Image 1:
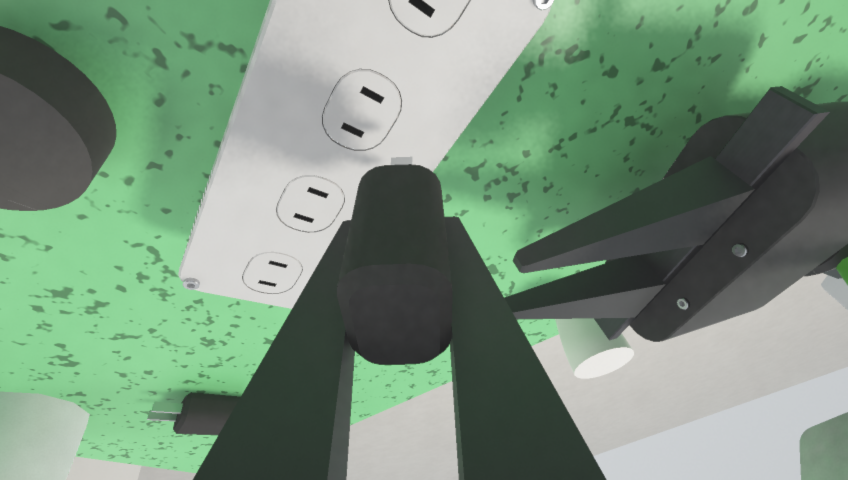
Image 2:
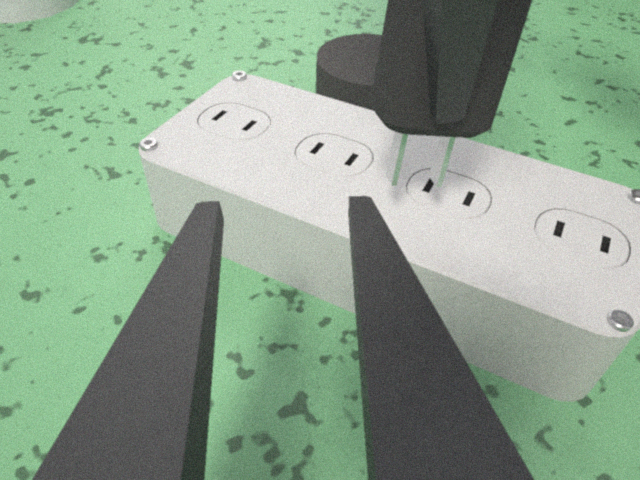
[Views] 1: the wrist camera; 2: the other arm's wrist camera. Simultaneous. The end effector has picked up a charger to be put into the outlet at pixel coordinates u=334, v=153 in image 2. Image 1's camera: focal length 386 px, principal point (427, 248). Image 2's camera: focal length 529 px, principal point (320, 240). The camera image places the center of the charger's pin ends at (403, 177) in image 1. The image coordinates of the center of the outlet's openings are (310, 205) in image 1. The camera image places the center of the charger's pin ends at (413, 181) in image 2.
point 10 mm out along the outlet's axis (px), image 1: (310, 224)
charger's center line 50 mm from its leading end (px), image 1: (398, 295)
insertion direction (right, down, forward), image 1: [-0.20, -0.71, 0.68]
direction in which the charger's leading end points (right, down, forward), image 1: [-0.03, -0.64, 0.76]
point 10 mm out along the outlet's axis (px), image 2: (335, 127)
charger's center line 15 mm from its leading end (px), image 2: (425, 130)
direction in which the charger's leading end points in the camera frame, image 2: [-0.12, 0.82, 0.57]
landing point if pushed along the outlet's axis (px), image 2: (406, 216)
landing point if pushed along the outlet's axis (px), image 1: (397, 154)

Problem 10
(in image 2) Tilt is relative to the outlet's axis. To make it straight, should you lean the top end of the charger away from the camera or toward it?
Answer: toward

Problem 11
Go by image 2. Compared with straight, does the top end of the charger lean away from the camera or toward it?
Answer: away

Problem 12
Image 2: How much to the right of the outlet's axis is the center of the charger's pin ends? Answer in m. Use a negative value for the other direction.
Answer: 0.024

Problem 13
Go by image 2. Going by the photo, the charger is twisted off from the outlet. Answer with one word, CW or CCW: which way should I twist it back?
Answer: CW

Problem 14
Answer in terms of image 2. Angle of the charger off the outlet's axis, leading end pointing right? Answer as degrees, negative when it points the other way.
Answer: -4

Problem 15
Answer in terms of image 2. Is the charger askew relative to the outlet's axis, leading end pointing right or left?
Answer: left

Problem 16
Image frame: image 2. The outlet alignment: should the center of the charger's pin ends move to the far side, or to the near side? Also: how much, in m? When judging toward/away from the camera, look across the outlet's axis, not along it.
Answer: far side, 0.027 m

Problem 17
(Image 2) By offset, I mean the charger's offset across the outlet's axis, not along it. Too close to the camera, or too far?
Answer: Too close.

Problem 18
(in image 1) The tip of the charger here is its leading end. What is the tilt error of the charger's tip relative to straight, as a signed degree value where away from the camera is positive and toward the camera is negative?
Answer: +6°

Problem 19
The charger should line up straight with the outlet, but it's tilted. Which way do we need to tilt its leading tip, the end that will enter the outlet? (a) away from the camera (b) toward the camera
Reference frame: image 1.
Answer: b
